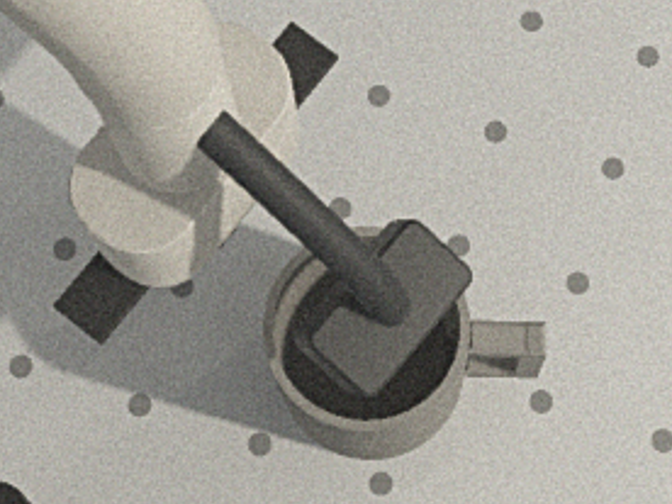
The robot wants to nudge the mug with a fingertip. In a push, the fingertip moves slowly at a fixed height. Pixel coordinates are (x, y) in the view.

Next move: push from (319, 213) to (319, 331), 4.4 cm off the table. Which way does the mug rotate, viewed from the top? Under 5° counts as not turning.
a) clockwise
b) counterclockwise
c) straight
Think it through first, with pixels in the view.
In the view, it goes mostly down.
The center of mass is at (386, 351).
The push's line passes left of the center of mass.
Pushing down, left of the center of mass, turns it counterclockwise.
Answer: b
